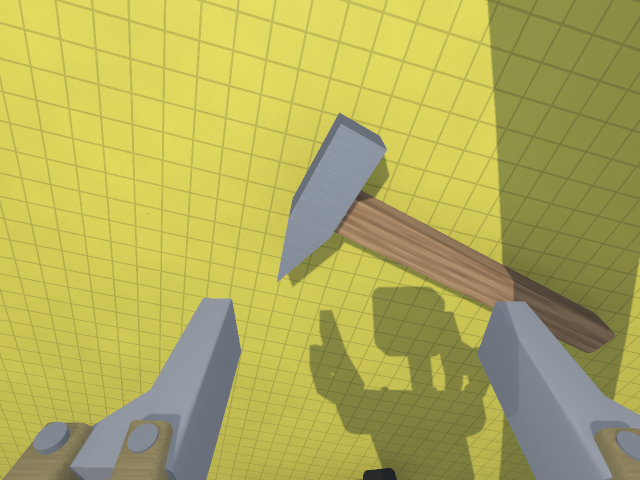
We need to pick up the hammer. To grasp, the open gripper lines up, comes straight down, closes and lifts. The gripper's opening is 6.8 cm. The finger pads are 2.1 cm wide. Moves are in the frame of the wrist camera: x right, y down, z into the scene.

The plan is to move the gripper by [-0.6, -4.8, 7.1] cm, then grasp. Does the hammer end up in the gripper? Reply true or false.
true

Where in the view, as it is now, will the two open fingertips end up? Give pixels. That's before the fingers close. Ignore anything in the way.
[260, 190] and [401, 191]

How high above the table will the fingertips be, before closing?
2.1 cm

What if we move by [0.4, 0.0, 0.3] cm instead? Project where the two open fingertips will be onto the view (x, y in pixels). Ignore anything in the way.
[253, 324] and [494, 326]

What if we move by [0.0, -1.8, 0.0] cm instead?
[237, 261] and [485, 263]
